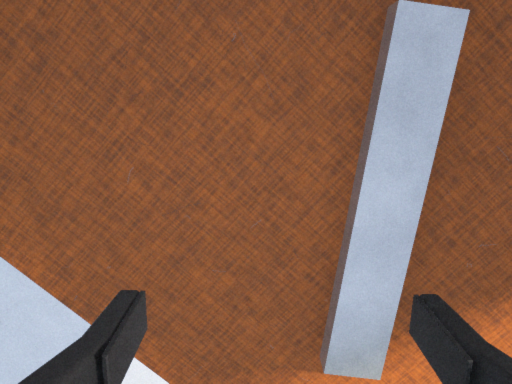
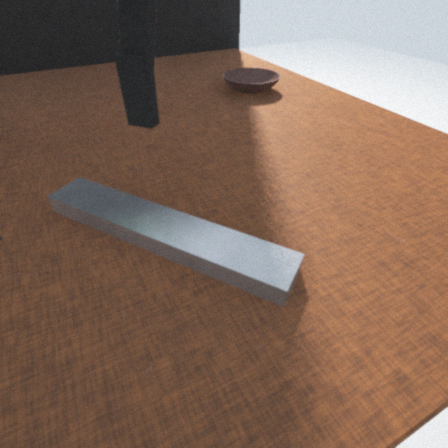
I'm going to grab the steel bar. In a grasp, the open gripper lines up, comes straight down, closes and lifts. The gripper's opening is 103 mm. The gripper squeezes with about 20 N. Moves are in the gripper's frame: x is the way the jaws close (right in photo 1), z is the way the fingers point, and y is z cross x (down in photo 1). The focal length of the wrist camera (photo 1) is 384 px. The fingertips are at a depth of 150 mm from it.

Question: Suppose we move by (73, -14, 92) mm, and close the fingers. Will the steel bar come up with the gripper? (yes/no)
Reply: no

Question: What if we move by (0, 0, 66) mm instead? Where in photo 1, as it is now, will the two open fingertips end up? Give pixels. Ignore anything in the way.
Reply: (179, 246) and (364, 249)

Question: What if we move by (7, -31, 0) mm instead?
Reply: (160, 233) and (438, 237)

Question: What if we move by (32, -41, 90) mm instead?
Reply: (239, 167) and (413, 169)

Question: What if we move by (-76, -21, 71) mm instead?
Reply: (42, 206) and (228, 209)

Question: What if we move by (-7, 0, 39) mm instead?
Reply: (155, 266) and (365, 269)

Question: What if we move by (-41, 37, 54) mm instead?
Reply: (103, 317) and (290, 319)

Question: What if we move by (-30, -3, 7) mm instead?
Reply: (77, 293) and (331, 296)
